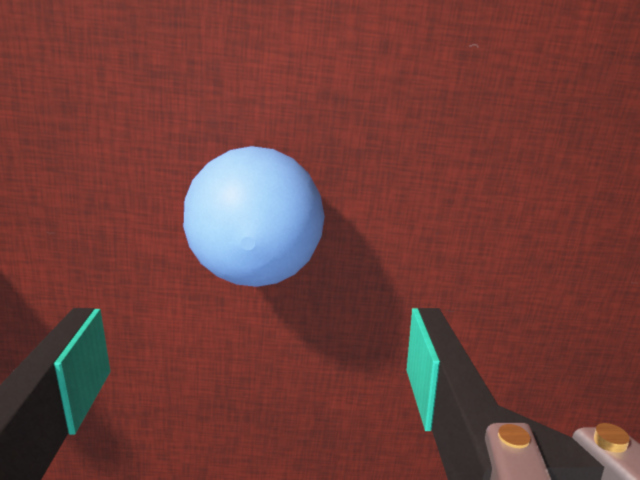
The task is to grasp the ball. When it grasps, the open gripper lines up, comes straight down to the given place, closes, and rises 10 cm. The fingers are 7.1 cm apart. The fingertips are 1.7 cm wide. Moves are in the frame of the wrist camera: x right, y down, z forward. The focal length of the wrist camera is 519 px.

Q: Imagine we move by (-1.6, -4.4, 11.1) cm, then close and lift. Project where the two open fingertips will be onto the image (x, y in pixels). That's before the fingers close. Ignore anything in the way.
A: (172, 193) and (330, 194)

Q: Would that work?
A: Yes.

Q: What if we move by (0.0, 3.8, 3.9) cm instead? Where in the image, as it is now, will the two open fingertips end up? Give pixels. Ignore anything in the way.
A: (158, 439) and (387, 437)

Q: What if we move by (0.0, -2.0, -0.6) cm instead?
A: (95, 254) and (413, 255)
